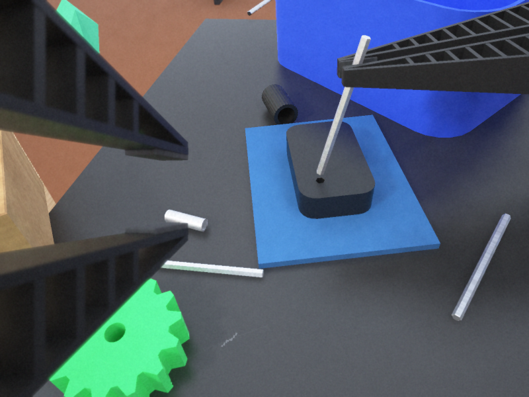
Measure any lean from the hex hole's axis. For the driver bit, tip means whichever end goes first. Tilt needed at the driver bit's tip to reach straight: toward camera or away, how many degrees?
Away, 6°
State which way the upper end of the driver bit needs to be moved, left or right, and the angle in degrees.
Left, 13 degrees
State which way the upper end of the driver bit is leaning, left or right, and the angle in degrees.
Right, 13 degrees
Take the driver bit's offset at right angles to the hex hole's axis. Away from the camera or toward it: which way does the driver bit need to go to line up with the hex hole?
toward
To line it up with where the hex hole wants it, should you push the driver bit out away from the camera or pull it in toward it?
Pull in
